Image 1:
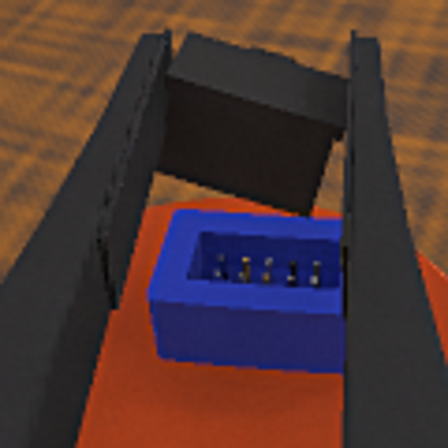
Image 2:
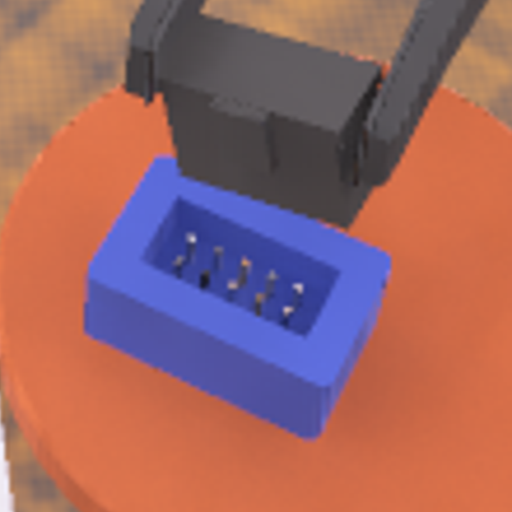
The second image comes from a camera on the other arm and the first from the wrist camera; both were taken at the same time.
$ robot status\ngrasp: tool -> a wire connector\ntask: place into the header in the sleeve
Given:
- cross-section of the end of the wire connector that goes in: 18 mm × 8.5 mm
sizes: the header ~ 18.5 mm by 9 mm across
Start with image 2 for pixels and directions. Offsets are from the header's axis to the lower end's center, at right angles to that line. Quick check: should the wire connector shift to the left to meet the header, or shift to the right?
It should shift to the left.
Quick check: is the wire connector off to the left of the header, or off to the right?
It's off to the right.
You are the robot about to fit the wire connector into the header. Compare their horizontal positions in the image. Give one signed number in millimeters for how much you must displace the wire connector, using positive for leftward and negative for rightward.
+2.5 mm
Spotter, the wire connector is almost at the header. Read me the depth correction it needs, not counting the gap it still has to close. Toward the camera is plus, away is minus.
+1.3 mm
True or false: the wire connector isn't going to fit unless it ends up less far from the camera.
True
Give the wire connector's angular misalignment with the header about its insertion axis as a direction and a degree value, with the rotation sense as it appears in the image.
clockwise 3 deg
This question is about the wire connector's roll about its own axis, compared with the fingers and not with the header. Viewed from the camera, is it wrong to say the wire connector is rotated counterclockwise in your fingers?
Yes
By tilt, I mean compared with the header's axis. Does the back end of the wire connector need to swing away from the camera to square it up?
No
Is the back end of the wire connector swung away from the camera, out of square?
Yes
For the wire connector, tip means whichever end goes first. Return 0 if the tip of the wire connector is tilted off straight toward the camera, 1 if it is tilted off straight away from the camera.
0
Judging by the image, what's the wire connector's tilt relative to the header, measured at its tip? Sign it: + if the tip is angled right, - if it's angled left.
14°
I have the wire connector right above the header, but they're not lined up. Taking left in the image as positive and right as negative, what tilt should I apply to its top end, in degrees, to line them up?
-14°
